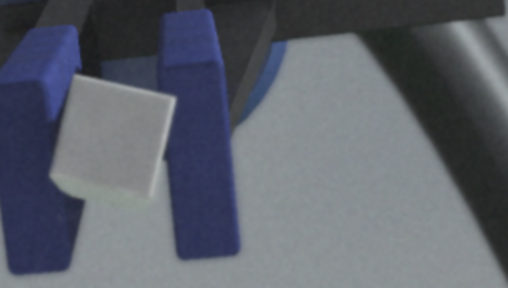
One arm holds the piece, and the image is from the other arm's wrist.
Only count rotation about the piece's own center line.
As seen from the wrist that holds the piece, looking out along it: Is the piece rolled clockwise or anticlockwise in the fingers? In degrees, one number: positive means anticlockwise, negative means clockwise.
+19

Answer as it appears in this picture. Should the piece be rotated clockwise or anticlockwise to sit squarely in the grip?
Anticlockwise

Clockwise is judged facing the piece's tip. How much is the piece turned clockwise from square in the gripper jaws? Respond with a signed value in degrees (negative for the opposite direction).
+19
